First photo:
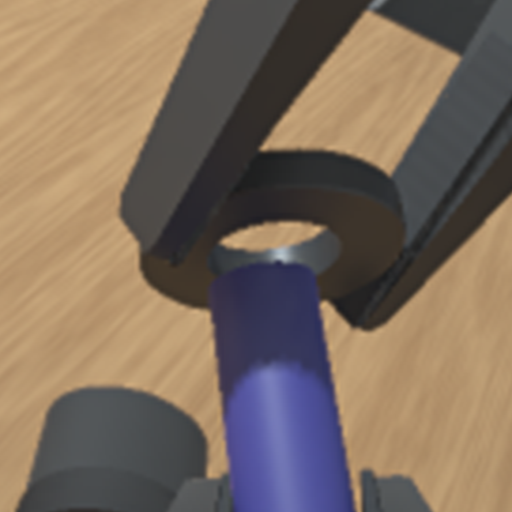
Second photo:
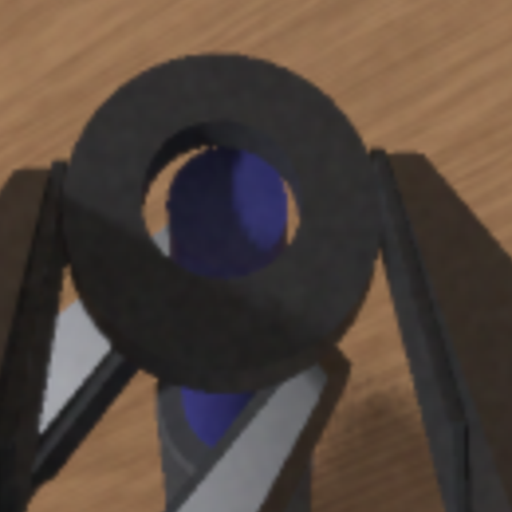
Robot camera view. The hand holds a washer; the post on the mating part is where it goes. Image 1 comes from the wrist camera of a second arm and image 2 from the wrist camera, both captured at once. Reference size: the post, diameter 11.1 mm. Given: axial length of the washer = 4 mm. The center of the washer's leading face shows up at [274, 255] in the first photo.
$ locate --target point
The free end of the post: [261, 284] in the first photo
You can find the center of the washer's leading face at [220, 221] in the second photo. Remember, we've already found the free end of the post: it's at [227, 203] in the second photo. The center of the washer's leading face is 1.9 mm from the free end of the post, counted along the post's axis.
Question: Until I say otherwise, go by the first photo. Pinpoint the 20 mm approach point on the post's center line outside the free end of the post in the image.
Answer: [237, 114]
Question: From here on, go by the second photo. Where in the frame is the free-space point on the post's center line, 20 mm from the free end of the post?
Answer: [221, 70]
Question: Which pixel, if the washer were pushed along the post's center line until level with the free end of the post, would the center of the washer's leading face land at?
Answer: [221, 232]
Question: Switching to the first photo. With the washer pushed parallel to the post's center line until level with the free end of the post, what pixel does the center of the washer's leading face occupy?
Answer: [277, 273]
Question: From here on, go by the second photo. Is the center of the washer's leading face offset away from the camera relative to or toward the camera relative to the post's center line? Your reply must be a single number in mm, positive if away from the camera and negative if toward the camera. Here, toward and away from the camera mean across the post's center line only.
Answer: -2.6
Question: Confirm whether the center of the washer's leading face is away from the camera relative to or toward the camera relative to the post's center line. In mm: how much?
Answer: toward, 2.6 mm
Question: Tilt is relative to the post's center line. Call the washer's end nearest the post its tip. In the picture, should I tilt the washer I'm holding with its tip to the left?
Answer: No
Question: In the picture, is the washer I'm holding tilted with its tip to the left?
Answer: Yes
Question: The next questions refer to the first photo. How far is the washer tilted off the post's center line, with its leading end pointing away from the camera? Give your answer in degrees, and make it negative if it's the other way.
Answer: -1.9
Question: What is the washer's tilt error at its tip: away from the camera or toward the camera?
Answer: The tip is off by 1.9° toward the camera.
